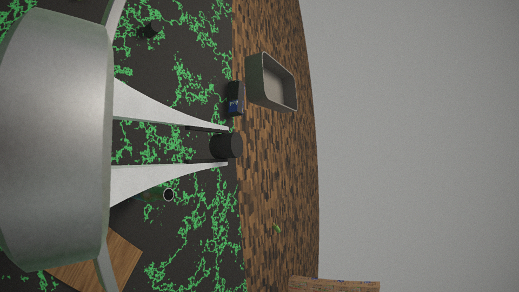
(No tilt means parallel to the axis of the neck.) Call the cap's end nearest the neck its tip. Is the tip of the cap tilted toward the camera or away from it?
toward
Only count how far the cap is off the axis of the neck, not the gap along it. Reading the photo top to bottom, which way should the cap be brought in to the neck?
Toward the bottom
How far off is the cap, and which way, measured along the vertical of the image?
34 mm toward the top
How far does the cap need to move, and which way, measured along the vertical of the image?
34 mm toward the bottom
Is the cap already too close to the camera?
No
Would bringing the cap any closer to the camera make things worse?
No
